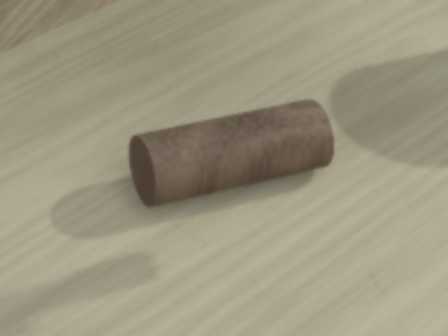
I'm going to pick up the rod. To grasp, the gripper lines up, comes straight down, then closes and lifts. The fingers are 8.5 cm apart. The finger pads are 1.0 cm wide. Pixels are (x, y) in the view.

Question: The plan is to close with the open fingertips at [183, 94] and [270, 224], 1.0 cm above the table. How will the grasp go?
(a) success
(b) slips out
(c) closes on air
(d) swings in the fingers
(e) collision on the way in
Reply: a
